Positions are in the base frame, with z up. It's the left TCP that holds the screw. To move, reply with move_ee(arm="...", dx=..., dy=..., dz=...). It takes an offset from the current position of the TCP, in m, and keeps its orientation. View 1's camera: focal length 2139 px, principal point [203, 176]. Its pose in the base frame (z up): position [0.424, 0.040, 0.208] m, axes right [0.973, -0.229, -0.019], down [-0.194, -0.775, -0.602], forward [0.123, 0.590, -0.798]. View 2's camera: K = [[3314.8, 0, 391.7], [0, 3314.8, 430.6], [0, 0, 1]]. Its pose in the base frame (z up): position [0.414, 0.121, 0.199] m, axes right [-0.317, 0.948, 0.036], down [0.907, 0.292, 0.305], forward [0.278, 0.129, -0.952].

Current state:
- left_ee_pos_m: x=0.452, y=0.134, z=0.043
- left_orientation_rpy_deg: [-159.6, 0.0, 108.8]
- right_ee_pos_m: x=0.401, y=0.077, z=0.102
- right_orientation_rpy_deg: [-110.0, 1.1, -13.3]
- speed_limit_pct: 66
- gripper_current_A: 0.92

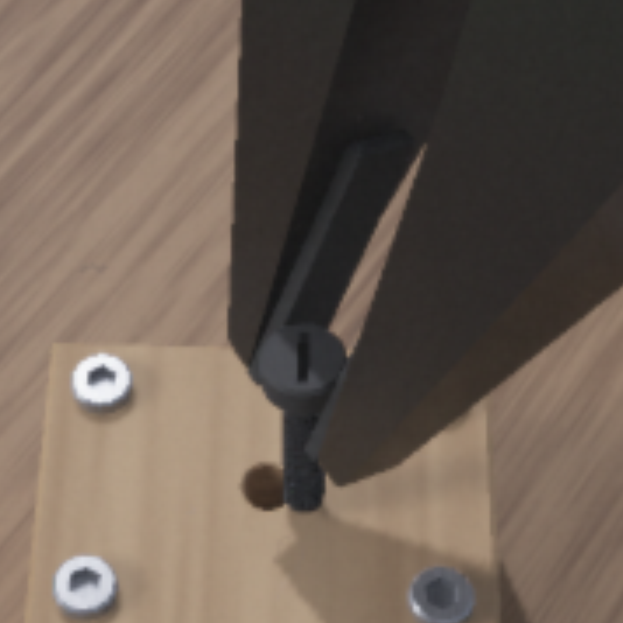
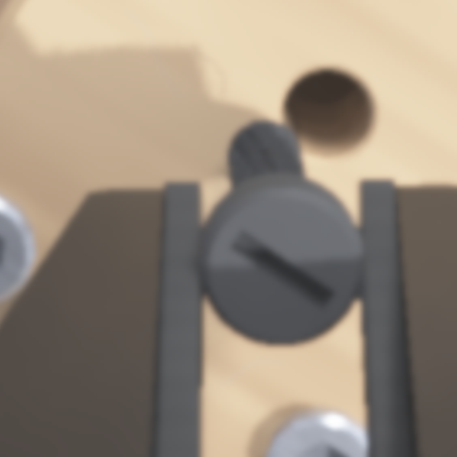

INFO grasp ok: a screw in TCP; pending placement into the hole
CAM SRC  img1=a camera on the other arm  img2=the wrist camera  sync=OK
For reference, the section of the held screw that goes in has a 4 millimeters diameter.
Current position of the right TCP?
x=0.401, y=0.077, z=0.102
